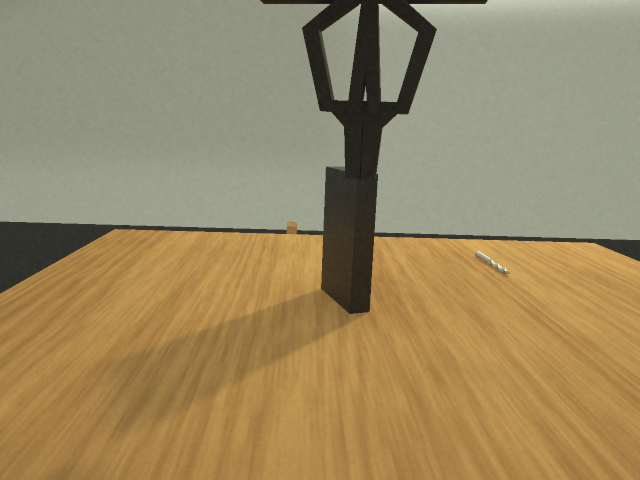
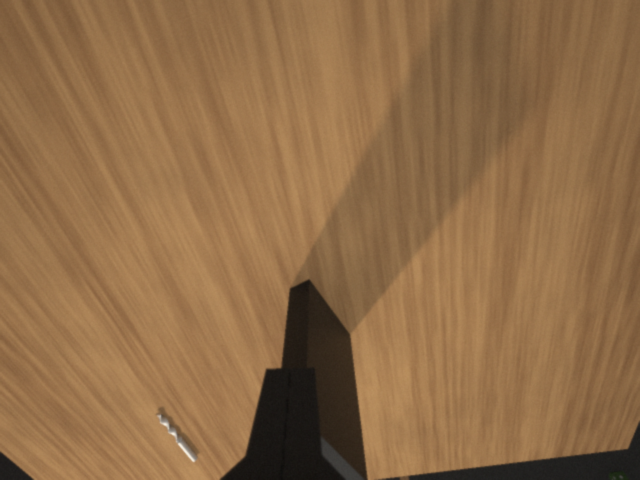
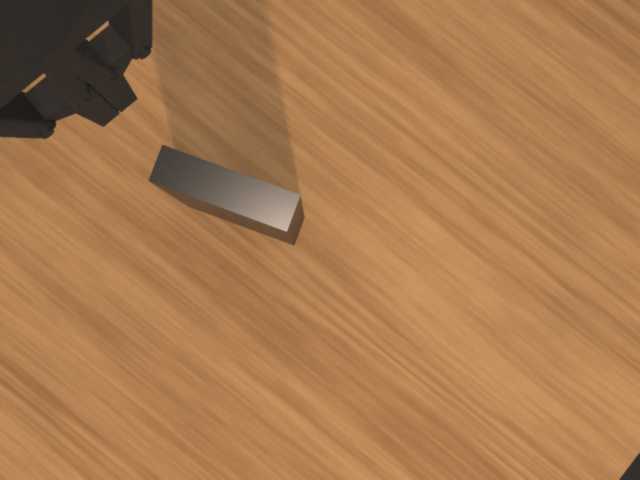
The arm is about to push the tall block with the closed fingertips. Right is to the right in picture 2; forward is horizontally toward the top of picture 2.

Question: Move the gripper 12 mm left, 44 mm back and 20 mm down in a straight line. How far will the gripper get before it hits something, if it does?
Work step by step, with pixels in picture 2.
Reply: Path of the gripper's tip: (291, 378) to (271, 405)
Height above the table: 92 mm to 71 mm
After 23 mm, a finger hits the tall block at (301, 422).
Answer: About 23 mm
